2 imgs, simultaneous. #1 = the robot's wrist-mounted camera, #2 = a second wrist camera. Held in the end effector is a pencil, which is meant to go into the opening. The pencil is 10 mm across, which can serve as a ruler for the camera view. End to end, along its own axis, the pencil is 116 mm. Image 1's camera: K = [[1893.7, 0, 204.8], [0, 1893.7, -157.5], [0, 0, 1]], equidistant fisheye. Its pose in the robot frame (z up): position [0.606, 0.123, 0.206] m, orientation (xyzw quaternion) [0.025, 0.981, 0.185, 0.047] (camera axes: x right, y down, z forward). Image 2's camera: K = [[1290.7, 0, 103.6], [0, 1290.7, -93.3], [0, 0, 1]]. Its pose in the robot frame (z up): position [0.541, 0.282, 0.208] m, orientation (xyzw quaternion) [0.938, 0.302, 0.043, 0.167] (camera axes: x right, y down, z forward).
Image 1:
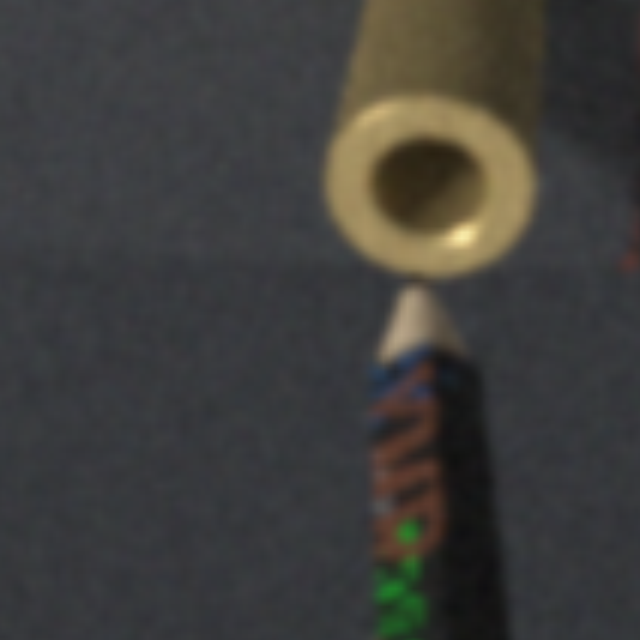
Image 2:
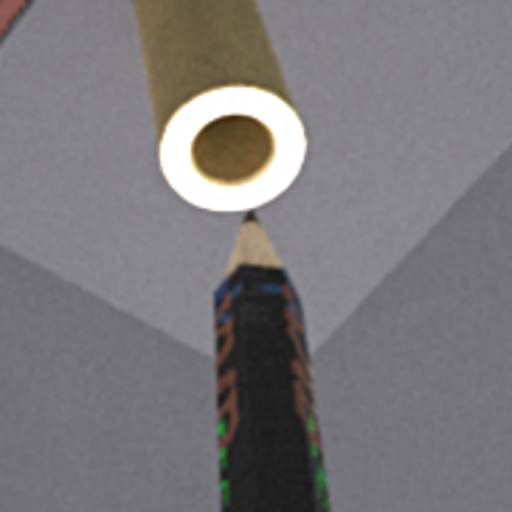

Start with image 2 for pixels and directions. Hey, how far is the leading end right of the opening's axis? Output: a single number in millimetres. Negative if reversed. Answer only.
0
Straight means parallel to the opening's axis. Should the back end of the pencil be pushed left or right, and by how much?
Right, 6°
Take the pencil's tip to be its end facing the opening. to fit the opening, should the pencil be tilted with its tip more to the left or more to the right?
left
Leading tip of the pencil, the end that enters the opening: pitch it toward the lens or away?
Toward the lens
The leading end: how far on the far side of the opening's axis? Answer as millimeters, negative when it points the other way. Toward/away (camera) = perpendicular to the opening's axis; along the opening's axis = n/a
0
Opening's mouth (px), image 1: (429, 191)
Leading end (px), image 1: (417, 275)
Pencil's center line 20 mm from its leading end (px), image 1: (427, 413)
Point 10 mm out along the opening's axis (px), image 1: (420, 250)
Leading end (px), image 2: (250, 212)
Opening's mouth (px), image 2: (233, 150)
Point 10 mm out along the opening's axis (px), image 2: (245, 195)
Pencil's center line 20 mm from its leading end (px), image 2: (259, 315)
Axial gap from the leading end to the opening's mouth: 14 mm
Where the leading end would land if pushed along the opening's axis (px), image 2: (233, 150)
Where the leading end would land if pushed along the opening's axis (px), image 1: (429, 191)
